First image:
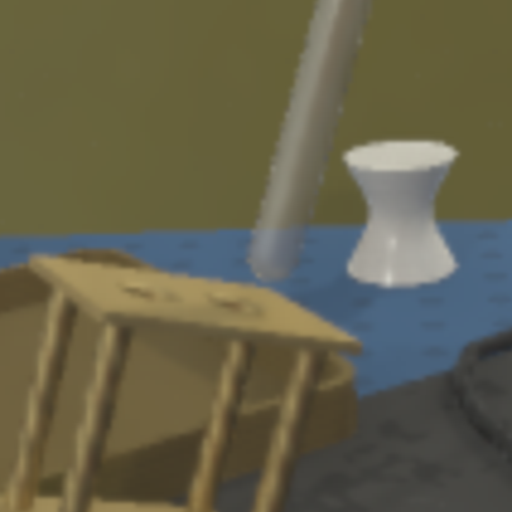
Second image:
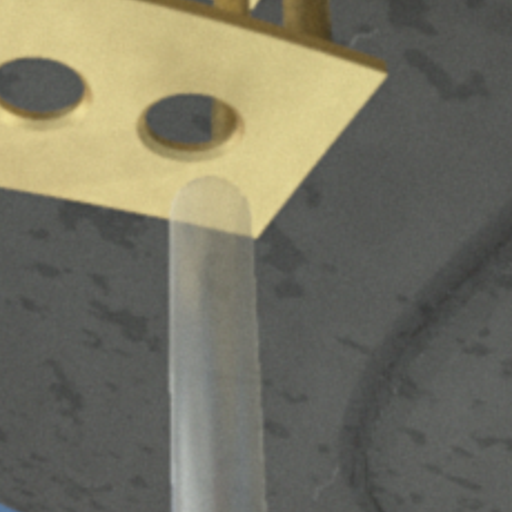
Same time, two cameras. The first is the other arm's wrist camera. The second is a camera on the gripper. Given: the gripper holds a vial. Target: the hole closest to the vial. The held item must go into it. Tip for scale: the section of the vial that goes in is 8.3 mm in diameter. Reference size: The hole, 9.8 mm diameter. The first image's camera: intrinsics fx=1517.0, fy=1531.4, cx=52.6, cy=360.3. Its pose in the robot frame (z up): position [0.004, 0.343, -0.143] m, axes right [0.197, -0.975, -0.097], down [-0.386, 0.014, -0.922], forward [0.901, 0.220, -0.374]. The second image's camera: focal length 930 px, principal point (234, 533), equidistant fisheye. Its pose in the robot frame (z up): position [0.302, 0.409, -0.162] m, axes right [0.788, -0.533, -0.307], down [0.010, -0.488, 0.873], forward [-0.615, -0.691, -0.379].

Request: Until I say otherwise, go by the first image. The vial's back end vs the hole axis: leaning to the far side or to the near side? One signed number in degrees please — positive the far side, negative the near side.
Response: 2

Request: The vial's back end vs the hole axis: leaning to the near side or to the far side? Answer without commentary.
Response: Far side

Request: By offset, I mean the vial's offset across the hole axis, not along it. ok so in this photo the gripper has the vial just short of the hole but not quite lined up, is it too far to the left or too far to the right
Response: too far to the right

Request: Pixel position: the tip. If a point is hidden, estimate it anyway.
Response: (267, 279)

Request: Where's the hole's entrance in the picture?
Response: (237, 303)

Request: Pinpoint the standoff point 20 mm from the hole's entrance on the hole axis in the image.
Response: (267, 186)

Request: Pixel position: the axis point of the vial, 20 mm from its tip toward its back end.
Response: (300, 161)

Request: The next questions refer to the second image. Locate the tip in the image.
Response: (209, 184)

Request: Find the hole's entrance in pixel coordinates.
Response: (190, 129)

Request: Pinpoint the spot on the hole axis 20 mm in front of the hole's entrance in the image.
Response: (185, 288)

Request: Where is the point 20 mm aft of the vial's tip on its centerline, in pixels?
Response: (214, 351)

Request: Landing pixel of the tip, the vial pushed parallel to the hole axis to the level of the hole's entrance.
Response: (210, 147)

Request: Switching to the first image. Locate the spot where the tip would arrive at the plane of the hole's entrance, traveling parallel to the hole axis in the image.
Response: (259, 309)

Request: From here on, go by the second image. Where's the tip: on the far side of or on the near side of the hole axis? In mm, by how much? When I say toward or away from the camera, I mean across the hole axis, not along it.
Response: 3.1 mm to the far side

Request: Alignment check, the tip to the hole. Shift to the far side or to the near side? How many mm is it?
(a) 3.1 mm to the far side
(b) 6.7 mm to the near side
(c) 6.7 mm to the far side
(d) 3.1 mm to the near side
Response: d
